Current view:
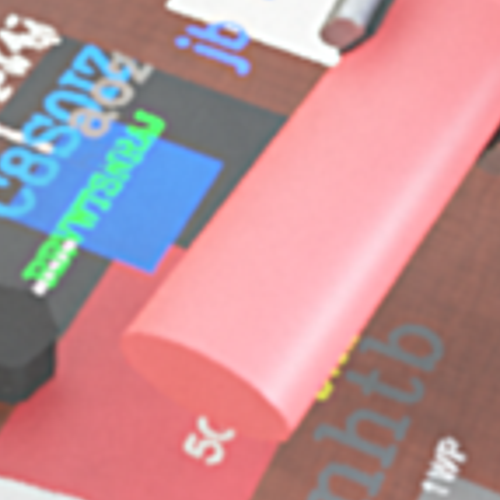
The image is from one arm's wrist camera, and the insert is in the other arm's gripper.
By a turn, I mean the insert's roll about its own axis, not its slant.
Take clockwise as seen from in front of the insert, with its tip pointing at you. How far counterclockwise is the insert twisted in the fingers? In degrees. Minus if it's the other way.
31
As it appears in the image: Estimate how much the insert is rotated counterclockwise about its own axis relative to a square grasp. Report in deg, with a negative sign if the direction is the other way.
31
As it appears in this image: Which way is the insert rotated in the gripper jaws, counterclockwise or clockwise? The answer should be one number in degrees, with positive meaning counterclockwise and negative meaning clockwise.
31
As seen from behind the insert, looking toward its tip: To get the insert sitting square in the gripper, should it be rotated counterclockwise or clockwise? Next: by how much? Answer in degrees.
31 degrees counterclockwise
